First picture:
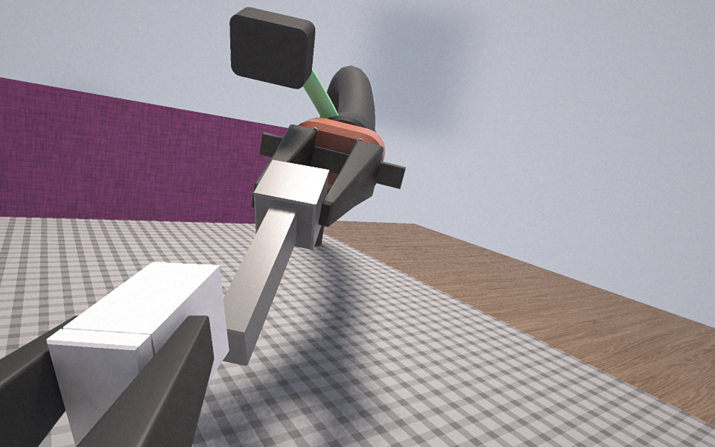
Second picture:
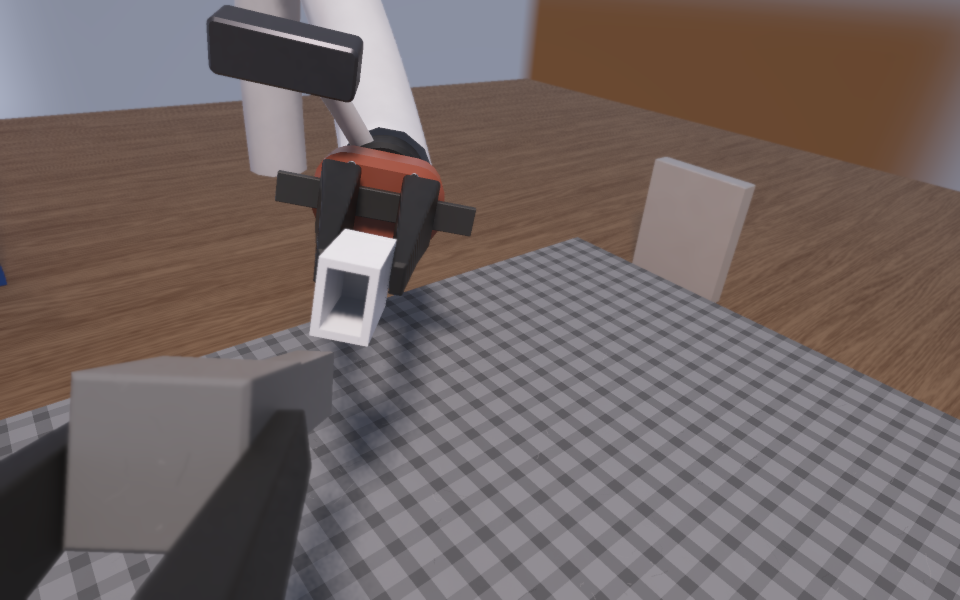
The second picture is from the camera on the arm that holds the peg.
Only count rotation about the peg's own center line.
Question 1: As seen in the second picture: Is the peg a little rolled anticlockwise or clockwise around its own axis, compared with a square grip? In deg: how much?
3° clockwise
